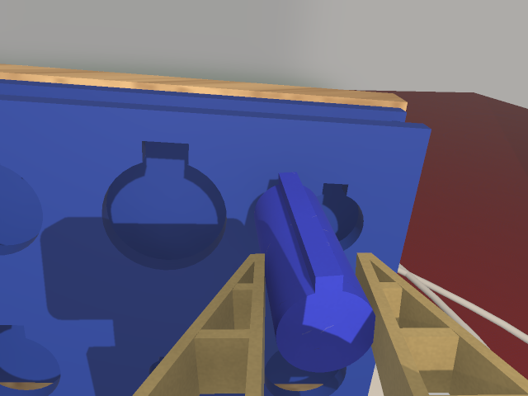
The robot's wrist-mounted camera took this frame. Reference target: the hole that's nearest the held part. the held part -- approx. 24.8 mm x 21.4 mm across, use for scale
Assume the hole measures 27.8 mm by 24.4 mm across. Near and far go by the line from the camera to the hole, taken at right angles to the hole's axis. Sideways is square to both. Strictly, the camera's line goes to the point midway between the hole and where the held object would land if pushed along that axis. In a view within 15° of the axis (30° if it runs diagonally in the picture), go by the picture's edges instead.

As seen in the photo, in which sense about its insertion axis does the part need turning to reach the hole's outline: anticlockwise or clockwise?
clockwise
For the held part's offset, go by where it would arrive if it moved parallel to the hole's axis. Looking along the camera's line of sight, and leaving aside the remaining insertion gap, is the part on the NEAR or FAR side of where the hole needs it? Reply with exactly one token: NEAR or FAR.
NEAR
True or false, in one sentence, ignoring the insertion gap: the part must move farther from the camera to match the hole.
True, it must move farther from the camera.
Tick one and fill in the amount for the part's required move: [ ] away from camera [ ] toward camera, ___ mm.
Away from camera, 15 mm
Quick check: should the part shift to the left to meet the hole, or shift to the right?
It should shift to the right.
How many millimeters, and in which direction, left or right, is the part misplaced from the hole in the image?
12 mm, left
